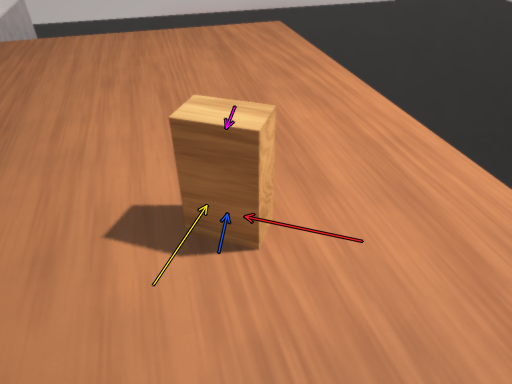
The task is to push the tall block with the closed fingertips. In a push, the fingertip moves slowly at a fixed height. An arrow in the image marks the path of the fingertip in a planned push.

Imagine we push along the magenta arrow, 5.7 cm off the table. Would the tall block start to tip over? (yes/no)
yes
